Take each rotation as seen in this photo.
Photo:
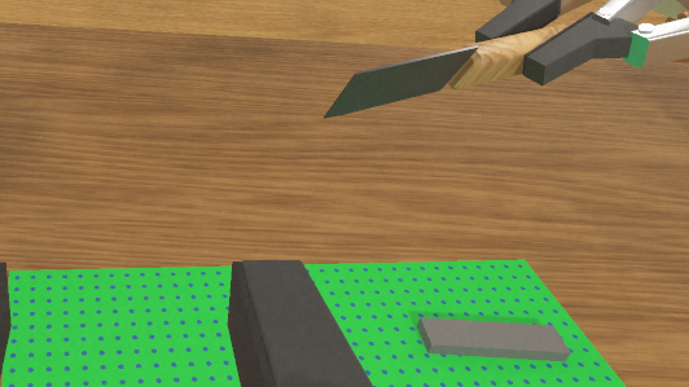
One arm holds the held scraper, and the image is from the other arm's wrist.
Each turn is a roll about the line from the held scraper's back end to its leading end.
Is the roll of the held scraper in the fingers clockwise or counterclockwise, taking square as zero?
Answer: clockwise
